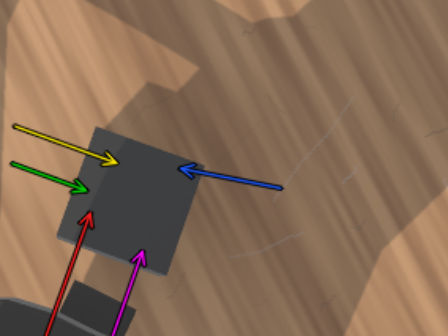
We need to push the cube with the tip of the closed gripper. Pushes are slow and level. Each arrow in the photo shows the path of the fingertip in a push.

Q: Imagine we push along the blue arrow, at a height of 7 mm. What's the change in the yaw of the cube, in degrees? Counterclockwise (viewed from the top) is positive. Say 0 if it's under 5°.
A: 18

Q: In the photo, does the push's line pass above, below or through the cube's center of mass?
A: Above it

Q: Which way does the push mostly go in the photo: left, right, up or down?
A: left

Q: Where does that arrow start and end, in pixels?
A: From (281, 188) to (181, 168)
